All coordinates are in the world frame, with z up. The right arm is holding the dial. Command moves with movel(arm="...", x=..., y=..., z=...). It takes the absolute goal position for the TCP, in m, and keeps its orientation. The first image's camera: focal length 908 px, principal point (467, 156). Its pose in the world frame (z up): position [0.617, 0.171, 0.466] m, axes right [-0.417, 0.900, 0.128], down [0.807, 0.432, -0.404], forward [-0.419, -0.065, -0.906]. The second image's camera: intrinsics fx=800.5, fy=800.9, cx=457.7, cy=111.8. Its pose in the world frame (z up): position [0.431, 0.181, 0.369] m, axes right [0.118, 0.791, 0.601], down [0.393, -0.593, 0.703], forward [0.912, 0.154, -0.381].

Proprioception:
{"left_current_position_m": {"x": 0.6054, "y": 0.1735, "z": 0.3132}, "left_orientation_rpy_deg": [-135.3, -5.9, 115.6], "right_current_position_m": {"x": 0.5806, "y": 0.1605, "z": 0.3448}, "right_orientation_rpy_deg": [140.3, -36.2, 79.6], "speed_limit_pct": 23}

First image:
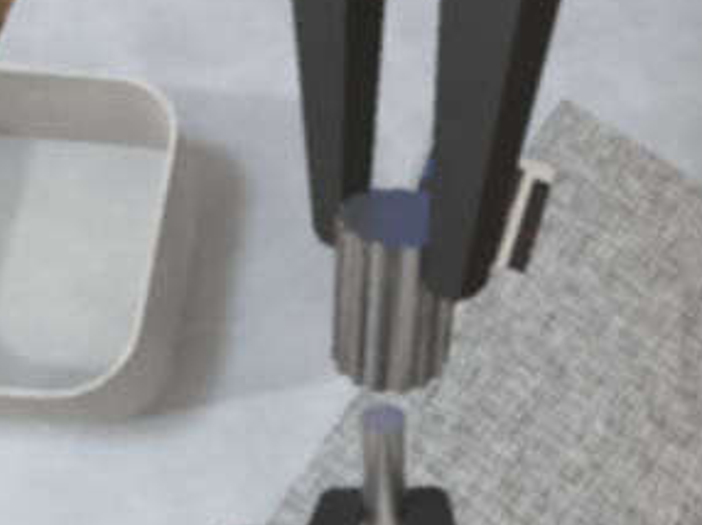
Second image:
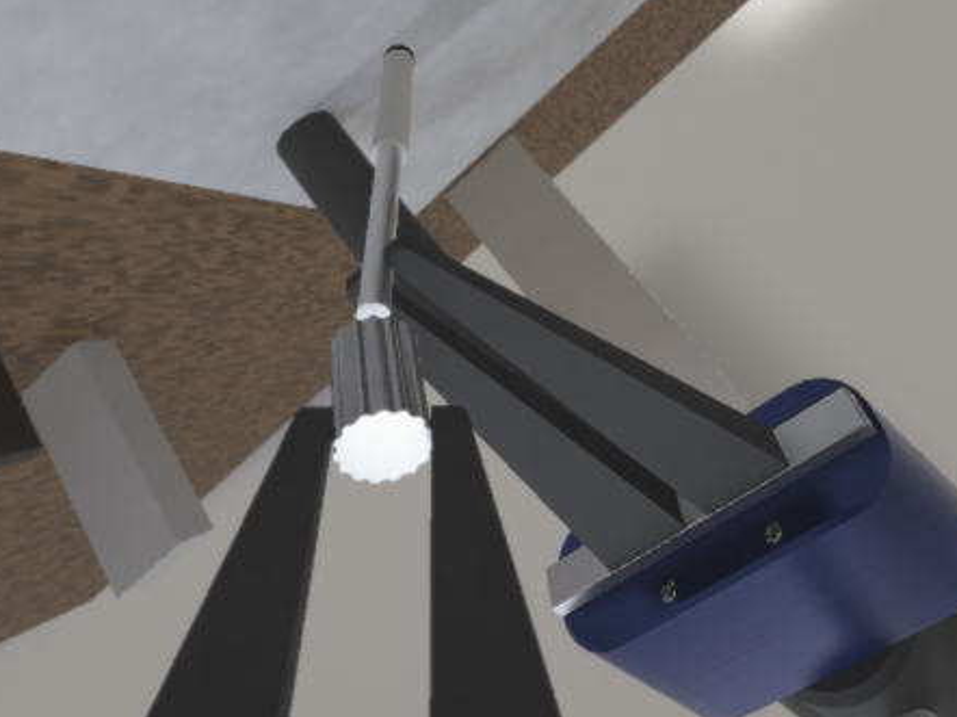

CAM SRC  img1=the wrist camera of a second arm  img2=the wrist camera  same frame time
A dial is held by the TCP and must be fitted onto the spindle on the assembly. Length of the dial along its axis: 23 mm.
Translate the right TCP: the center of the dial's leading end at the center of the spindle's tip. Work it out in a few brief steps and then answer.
Now at {"x": 0.5806, "y": 0.1605, "z": 0.3448}
Move by {"x": 0.0074, "y": 0.0029, "z": -0.0071}
x: 0.5806 + 0.0074 = 0.5880
y: 0.1605 + 0.0029 = 0.1634
z: 0.3448 - 0.0071 = 0.3377
Answer: movel(arm="right", x=0.5880, y=0.1634, z=0.3377)

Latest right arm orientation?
[140.3, -36.2, 79.6]
